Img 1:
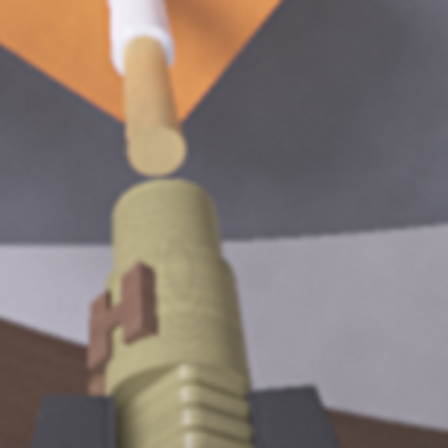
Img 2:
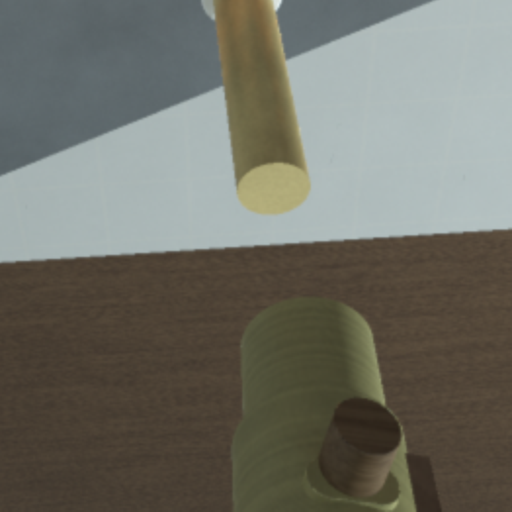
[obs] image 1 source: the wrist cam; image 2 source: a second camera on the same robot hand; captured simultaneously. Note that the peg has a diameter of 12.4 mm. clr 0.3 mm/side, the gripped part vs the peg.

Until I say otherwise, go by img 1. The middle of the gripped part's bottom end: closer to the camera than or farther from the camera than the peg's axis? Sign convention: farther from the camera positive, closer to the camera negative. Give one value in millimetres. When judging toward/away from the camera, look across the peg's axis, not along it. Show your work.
Img 1: leading end at (164, 215), peg at (156, 151)
Img 2: leading end at (306, 345), peg at (273, 189)
Let g be the gap along the axis, d the offset away from img 1's camera, and s the offset to the right in img 1
s ≈ 0.0 mm
In img 1 it looks 12.1 mm out along the axis: 0.5 g + 0.87 d = 12.1
In img 2 it looks 22.7 mm out along the axis: 0.73 g - 0.62 d + 0.27 s = 22.7
Solving: g = 28.8 mm, d = -2.7 mm
So: -2.7
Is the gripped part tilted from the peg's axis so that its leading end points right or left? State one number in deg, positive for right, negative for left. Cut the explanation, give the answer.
2
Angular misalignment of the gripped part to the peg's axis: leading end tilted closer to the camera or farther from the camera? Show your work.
Leading end at (164, 215)
30 mm back along its center line: (175, 345)
If it were straight, that would be at (177, 322)
The difference has a component of 24.6 px farther from the camera
At about 4.54 px/mm, that's 24.6 / 4.54 = 5.4 mm
Its back end leans asin(5.4 / 30) = 10° that way, so its leading end points closer to the camera
So: Closer
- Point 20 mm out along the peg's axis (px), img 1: (163, 201)
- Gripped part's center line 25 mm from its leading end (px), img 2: (323, 497)
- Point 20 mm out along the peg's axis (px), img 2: (289, 287)
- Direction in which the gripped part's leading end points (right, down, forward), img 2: [0.01, -0.48, 0.88]
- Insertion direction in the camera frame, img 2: [-0.07, -0.62, 0.78]
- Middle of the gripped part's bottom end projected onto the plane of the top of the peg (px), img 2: (281, 198)
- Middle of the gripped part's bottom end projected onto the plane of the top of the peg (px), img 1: (155, 141)
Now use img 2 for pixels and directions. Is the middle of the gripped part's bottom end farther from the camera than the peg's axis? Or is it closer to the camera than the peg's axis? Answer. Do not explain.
Farther
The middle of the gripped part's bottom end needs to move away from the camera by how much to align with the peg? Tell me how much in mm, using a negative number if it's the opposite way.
-2.3
